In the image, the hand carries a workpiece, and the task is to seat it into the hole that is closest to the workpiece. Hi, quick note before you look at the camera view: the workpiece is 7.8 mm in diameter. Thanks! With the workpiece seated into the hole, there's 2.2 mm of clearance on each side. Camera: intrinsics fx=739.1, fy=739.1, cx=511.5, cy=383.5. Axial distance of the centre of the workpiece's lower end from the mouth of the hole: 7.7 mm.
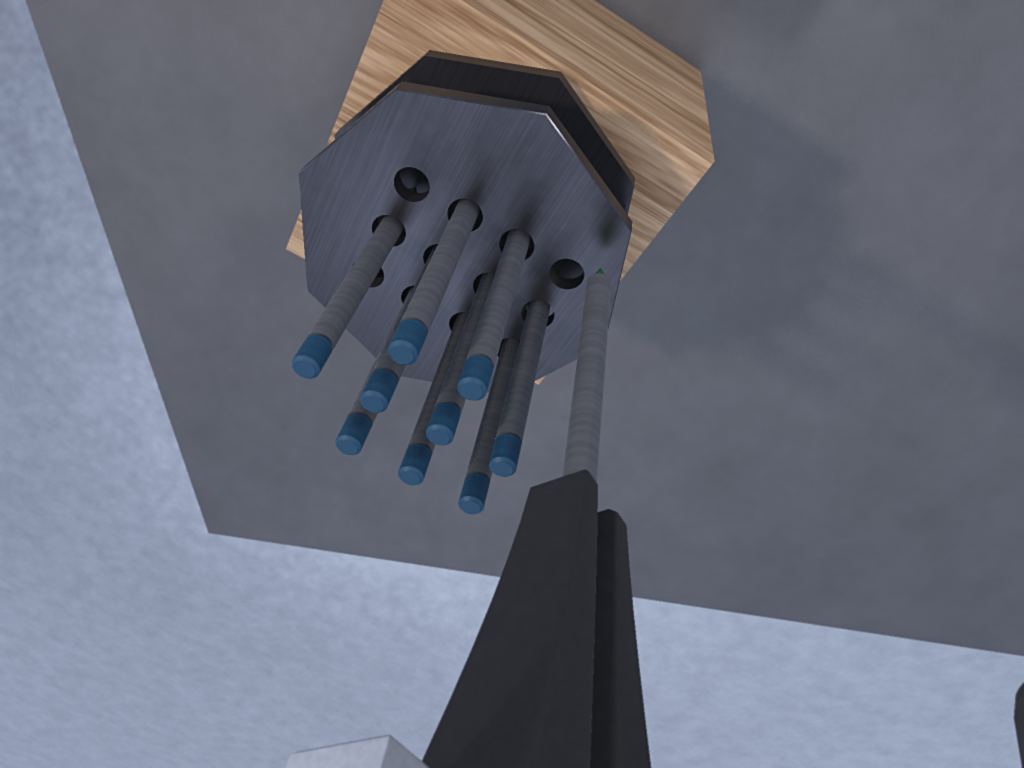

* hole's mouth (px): x=566, y=274
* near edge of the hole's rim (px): x=568, y=258
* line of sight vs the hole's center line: 30°
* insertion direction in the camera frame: [0.15, -0.62, 0.77]
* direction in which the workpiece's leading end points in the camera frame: [0.14, -0.60, 0.78]
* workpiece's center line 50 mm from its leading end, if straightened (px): x=589, y=359
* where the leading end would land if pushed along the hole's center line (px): x=601, y=258
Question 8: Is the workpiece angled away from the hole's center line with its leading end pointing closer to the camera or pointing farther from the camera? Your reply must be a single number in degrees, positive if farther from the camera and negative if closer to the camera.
1
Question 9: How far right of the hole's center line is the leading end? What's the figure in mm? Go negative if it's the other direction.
11
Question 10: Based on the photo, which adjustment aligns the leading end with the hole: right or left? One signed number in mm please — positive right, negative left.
-11
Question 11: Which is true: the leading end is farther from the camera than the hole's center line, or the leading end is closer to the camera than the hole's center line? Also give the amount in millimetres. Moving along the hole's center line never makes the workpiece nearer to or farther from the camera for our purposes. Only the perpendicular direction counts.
closer, 8 mm
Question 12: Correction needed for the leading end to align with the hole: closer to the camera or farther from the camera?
farther
